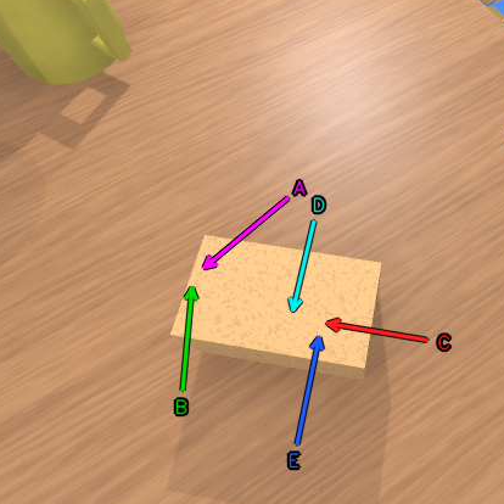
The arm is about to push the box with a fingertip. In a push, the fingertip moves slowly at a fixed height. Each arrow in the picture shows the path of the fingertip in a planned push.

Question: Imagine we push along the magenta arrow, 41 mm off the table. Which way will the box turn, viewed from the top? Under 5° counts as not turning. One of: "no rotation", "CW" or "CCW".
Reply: CCW
